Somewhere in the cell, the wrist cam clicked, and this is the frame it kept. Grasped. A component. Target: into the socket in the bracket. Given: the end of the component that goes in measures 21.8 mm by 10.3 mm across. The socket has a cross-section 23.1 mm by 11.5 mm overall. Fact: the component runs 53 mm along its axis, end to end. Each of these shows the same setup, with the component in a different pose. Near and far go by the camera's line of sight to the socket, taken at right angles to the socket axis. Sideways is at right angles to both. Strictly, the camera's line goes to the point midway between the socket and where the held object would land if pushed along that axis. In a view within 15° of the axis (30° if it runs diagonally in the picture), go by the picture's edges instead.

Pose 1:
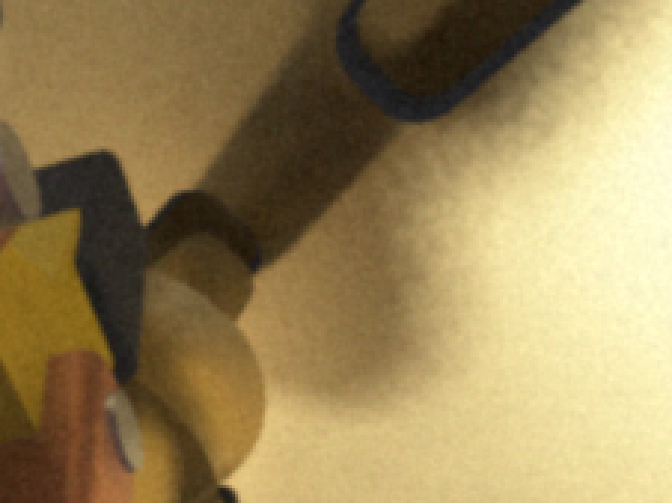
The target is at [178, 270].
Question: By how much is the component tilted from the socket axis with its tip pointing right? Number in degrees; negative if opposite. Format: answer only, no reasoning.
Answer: -1.9
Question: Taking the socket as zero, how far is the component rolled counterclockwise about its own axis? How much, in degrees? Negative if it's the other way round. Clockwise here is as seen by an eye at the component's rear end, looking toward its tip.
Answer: -4.3
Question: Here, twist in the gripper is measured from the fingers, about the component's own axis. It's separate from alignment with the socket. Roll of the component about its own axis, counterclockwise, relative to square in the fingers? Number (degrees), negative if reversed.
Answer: +30.7
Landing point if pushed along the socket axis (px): [191, 282]

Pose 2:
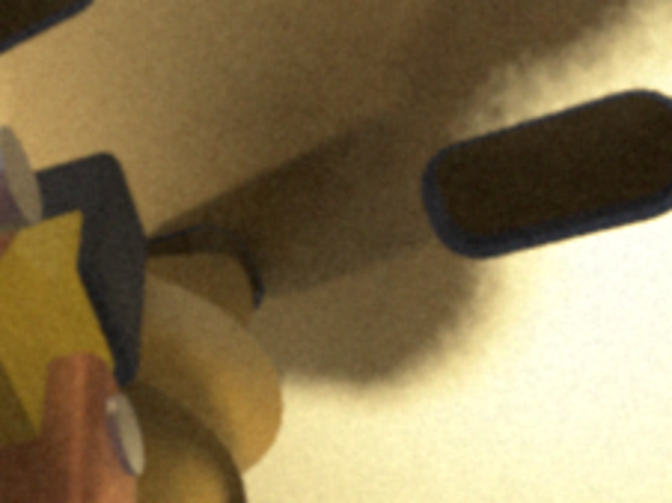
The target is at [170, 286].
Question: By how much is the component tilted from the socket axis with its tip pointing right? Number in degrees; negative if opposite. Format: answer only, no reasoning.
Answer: -2.0
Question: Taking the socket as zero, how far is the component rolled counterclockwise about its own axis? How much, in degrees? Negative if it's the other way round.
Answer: -11.6
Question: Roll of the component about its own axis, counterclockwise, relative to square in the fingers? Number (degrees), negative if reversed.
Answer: 0.0
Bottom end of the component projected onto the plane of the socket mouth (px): [179, 279]

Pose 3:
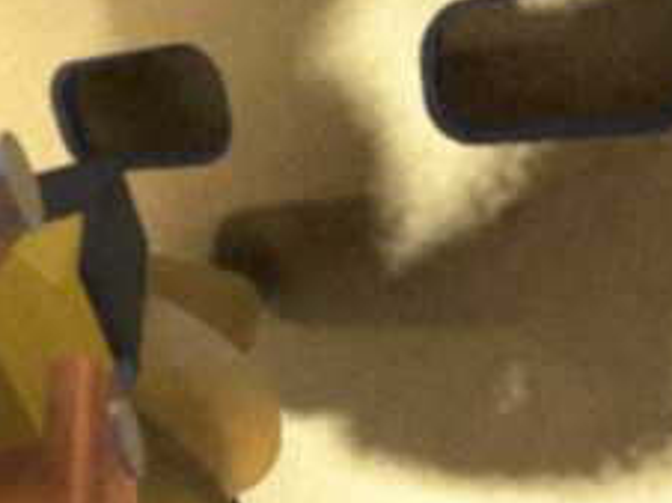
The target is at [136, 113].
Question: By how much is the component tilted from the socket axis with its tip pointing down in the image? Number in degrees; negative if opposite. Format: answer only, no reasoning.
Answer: -9.4
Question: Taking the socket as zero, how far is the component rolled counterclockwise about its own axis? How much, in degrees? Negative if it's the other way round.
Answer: -18.6
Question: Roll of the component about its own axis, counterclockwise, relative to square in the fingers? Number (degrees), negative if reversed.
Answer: -18.6
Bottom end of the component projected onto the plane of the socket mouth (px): [198, 277]

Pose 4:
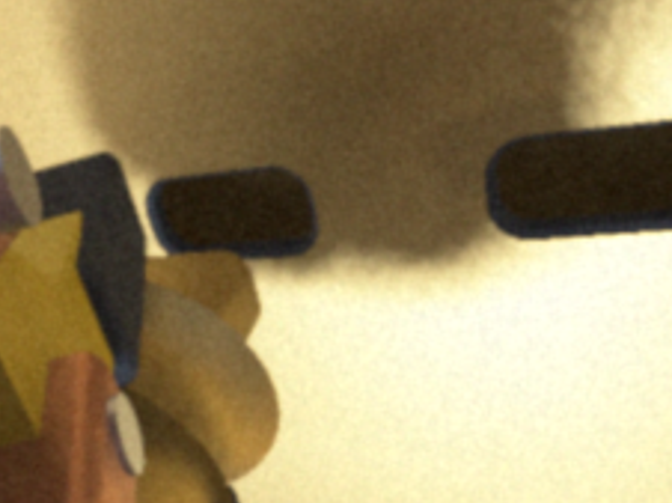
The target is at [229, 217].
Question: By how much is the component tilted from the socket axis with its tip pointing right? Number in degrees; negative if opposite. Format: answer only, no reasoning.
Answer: 0.0
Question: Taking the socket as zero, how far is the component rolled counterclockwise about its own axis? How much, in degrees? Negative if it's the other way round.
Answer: 0.0
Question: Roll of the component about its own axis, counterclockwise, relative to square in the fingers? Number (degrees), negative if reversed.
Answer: 0.0
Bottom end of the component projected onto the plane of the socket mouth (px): [229, 217]
